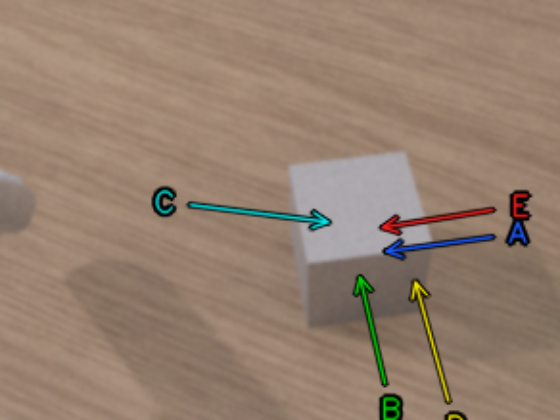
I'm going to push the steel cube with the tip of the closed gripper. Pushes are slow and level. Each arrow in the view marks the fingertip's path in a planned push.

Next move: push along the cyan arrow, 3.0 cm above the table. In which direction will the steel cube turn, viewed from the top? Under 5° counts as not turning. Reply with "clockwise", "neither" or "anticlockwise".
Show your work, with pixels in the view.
The push goes from (189, 204) to (327, 221).
In the view, it goes mostly right.
The center of mass is at (356, 240). Projected to the push's height, it's at (357, 224).
The push's line passes through the center of mass.
Pushing right, through the center of mass, slides it with almost no turn.
Answer: neither
